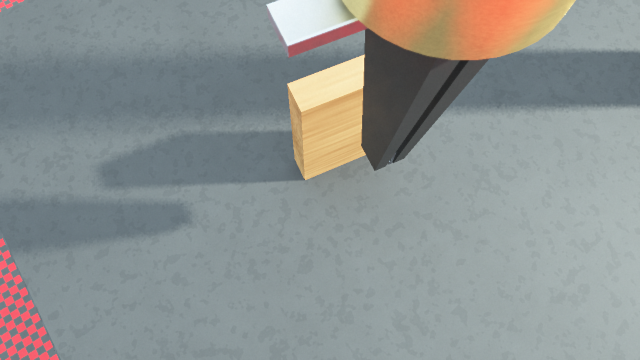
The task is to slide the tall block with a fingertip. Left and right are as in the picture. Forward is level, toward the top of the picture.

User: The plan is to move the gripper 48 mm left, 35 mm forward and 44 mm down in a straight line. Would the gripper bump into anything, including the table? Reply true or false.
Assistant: true
